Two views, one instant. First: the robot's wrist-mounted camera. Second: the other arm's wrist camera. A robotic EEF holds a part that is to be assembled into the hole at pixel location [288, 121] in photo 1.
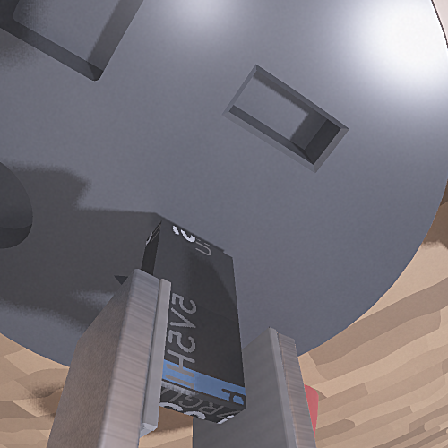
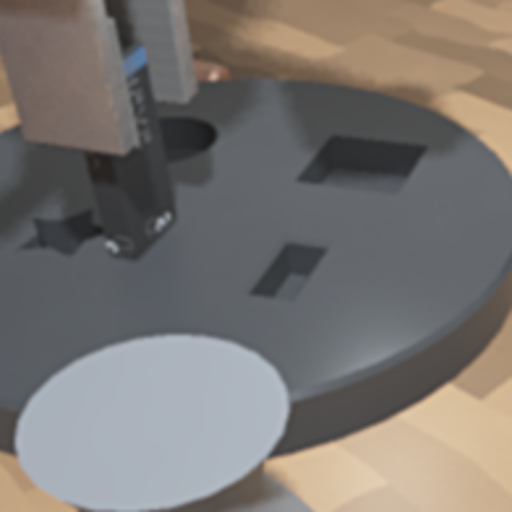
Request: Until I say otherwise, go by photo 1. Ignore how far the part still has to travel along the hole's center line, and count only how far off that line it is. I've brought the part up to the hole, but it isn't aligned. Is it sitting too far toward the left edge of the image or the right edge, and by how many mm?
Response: The left edge, 24.3 mm
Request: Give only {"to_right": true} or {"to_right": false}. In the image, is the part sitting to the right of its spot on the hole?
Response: {"to_right": false}
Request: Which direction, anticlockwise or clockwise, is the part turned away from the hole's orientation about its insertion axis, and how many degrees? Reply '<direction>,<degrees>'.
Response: clockwise,1.8
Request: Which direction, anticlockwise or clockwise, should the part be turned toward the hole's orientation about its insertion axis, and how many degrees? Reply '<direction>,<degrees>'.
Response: anticlockwise,1.8
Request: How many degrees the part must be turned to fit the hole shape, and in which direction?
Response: 1.8° counterclockwise
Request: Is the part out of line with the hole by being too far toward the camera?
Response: No
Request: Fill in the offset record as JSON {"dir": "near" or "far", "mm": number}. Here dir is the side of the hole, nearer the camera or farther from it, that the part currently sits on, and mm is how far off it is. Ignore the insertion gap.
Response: {"dir": "far", "mm": 24.4}
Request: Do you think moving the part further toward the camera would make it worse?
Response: No
